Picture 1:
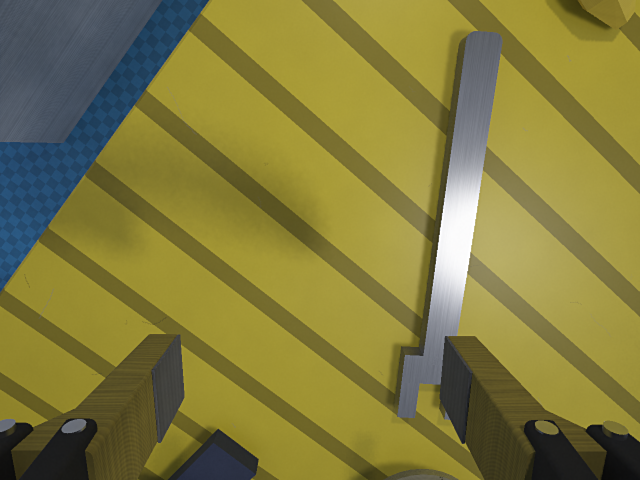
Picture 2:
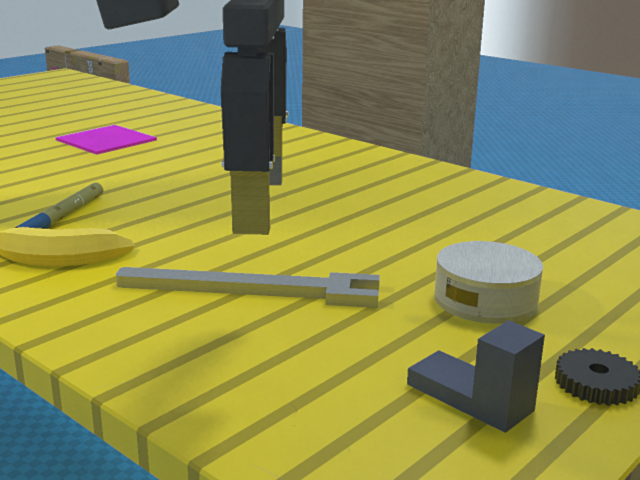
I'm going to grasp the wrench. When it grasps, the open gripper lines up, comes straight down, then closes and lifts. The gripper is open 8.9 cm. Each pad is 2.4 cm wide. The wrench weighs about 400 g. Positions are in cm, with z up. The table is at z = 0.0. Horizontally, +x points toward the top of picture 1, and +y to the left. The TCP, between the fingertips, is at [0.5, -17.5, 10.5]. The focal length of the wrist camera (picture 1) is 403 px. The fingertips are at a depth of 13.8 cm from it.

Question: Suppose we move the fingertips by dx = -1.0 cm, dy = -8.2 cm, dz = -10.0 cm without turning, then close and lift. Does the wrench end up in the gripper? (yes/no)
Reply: yes
